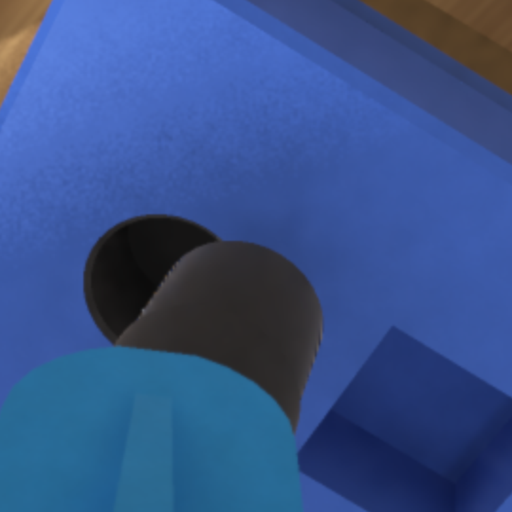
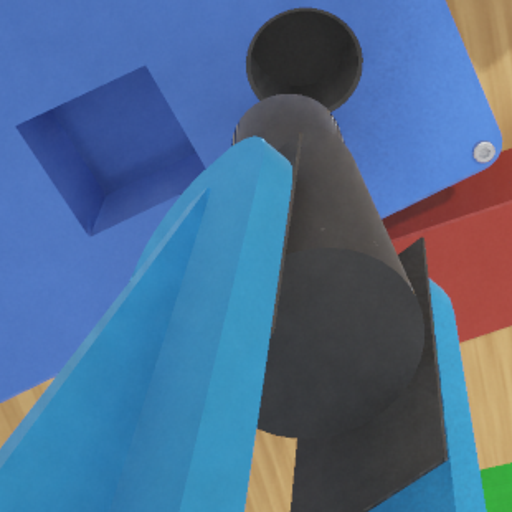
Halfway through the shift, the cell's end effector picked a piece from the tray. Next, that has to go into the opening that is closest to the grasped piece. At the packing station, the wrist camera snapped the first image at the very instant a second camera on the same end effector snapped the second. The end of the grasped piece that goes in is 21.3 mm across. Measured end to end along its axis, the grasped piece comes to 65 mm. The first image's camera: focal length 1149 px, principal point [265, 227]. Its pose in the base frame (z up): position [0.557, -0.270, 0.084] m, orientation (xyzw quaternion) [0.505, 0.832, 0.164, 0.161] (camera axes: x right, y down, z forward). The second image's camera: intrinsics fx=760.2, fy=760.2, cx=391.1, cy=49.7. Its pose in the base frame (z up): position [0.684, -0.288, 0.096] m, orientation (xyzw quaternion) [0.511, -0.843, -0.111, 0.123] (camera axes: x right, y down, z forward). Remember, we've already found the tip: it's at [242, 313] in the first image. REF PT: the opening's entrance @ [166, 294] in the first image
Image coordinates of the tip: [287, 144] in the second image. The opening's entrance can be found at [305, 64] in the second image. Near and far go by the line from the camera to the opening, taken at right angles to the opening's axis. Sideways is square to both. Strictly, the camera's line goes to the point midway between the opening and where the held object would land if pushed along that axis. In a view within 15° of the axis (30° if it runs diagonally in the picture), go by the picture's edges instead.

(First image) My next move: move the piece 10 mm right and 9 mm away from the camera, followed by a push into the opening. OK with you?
Not yet. That move goes the wrong way. Shift the piece 10 mm left and 9 mm away from the camera. Then slide it straight in.
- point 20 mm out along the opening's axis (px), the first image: [124, 366]
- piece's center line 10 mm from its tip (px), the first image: [222, 352]
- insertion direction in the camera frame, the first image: [0.18, -0.39, 0.90]
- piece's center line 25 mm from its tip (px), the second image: [295, 198]
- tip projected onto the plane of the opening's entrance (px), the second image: [284, 123]
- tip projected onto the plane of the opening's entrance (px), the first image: [257, 276]
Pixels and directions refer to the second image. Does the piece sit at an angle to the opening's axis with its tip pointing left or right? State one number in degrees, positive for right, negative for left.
-1
